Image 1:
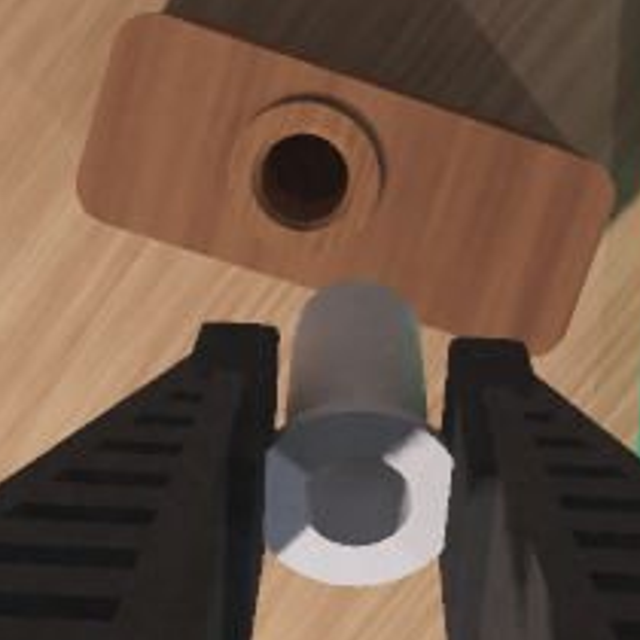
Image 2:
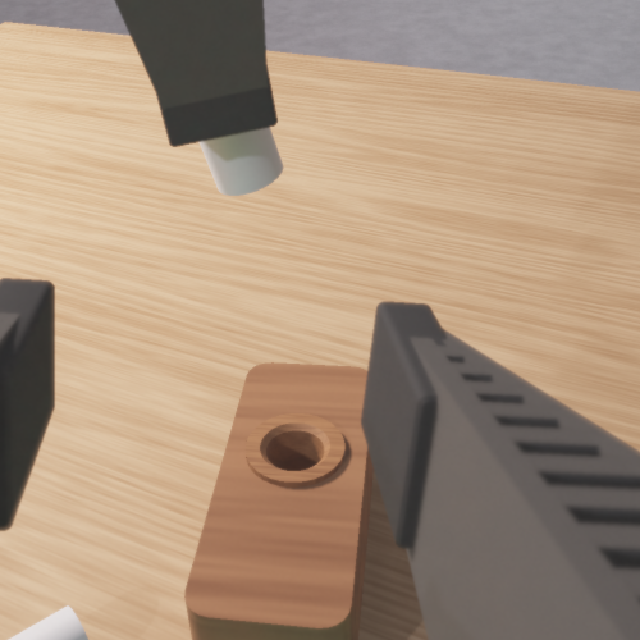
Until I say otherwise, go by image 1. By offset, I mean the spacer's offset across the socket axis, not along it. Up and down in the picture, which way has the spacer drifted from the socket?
Down
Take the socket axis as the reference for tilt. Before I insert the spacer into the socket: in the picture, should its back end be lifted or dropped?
Lifted
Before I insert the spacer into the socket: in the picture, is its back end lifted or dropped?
Dropped
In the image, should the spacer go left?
Yes
